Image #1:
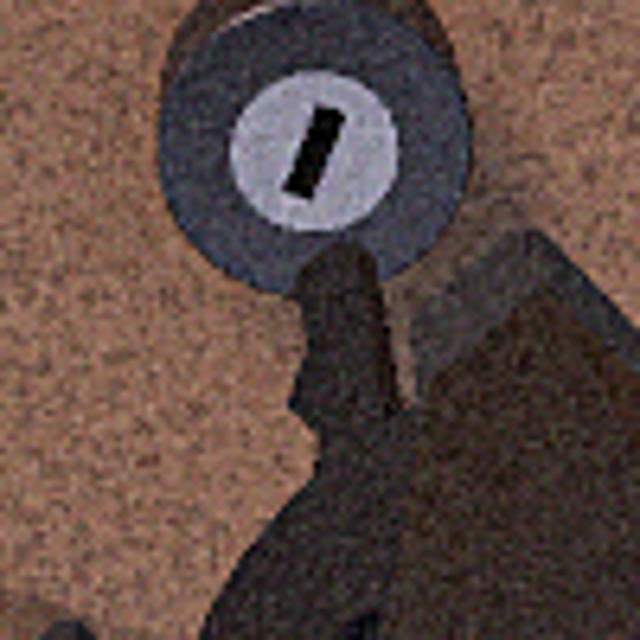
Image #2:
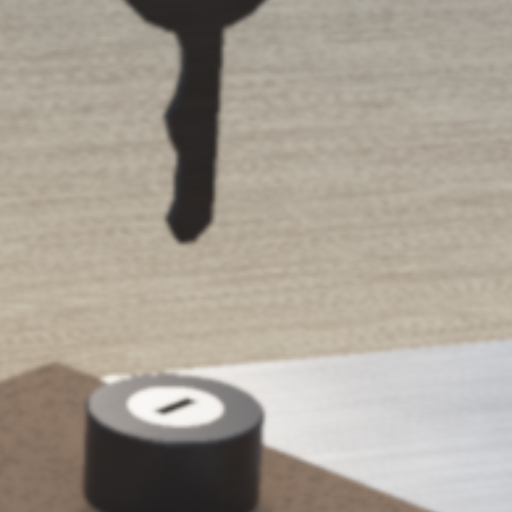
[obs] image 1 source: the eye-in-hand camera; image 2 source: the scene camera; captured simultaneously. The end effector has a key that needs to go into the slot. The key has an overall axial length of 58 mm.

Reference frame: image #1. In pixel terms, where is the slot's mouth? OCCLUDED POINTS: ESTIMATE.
(314, 152)
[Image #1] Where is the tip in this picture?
(324, 267)
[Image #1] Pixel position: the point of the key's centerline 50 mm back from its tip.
(371, 629)
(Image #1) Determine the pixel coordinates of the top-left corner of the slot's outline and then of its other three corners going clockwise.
(317, 103), (347, 113), (312, 201), (281, 191)
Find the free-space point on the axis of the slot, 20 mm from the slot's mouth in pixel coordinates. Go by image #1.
(322, 238)
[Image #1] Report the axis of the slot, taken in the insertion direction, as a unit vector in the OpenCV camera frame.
[0.03, -0.43, 0.90]
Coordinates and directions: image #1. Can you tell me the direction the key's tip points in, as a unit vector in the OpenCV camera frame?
[0.01, -0.48, 0.88]
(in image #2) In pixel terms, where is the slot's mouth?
(175, 406)
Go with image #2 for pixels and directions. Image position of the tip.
(184, 240)
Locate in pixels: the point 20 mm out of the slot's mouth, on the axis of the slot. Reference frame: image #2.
(182, 279)
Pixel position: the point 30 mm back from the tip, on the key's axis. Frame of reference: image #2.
(194, 42)
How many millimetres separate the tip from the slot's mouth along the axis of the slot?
26.0 mm
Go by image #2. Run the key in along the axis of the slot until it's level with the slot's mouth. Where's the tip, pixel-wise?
(175, 406)
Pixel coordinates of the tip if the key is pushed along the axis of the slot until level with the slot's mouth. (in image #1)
(313, 152)
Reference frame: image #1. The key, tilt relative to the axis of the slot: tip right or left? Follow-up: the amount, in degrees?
left, 1°
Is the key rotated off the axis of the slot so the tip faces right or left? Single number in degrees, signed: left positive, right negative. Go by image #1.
1
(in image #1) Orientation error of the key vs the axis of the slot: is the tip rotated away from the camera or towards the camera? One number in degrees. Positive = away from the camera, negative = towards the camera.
-3
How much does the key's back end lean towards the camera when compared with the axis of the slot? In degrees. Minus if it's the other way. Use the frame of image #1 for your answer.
-3
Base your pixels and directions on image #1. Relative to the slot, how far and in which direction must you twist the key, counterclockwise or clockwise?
Twist it 26° counterclockwise.
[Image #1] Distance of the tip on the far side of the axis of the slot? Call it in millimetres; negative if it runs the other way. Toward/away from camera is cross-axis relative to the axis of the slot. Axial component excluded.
0.0
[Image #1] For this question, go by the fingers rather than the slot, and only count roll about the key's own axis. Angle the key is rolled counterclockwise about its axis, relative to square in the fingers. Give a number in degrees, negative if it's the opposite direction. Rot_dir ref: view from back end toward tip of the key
0
